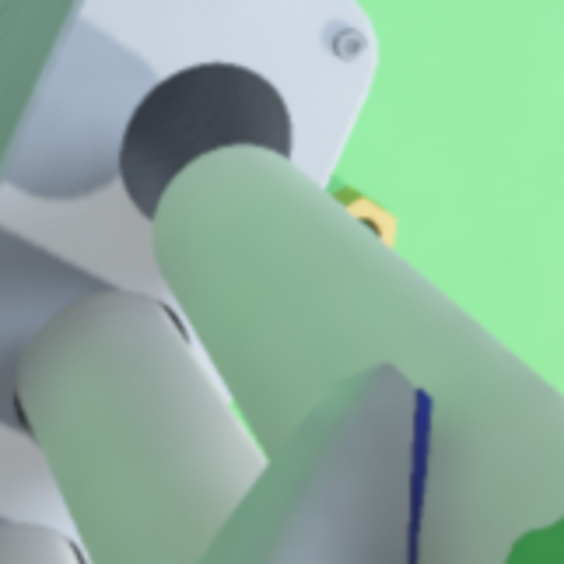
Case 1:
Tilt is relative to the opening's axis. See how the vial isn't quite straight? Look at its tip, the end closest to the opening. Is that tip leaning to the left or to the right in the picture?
Right

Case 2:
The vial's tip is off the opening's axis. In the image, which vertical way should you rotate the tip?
Up

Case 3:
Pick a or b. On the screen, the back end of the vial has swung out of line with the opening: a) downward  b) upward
b

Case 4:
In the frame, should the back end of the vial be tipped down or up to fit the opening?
down

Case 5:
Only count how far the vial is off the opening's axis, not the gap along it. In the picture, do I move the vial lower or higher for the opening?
Move it higher in the picture.
